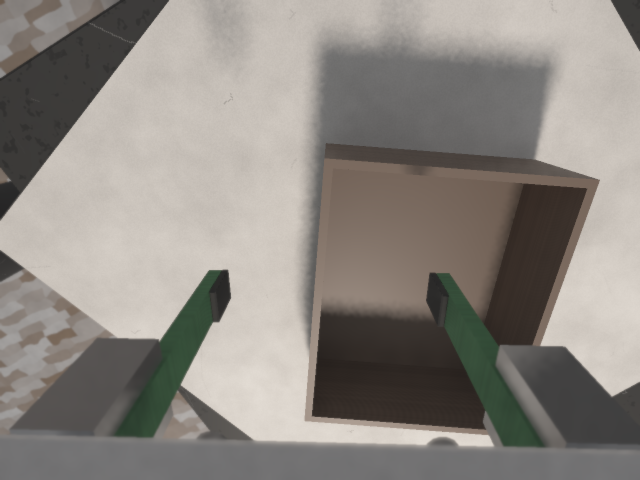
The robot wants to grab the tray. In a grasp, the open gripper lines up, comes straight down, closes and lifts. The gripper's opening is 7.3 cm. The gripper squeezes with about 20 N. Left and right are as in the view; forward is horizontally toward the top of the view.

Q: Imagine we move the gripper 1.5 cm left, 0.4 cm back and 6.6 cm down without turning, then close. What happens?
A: It's held firmly, and lifts cleanly.

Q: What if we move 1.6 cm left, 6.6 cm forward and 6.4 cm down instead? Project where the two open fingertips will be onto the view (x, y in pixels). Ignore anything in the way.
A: [217, 93] and [373, 93]

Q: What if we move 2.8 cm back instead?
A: [236, 346] and [419, 349]
